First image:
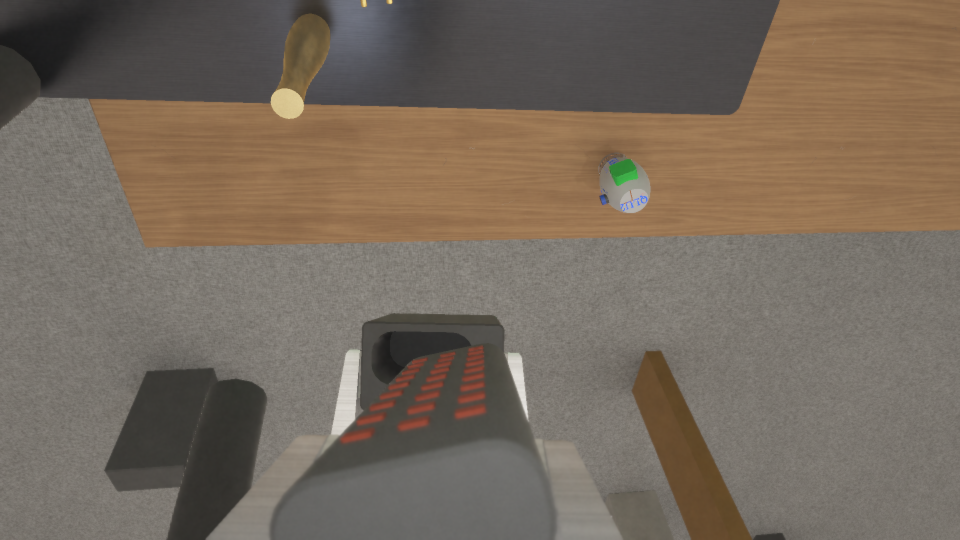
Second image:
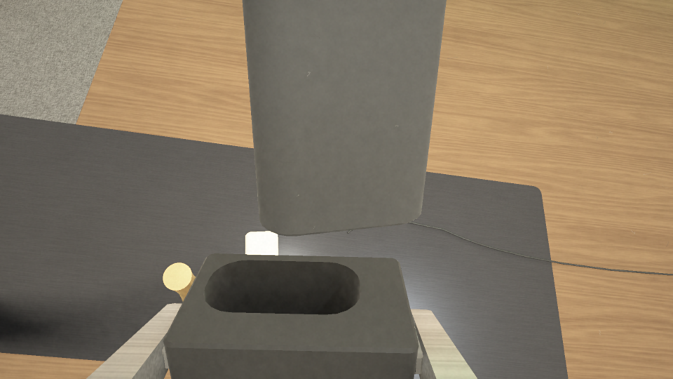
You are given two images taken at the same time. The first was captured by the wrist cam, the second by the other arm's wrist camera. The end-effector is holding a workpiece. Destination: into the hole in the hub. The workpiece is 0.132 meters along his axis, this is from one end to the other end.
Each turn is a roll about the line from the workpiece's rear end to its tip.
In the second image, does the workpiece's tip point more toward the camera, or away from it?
Away
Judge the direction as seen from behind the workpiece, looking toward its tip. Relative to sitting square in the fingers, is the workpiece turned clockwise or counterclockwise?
Counterclockwise
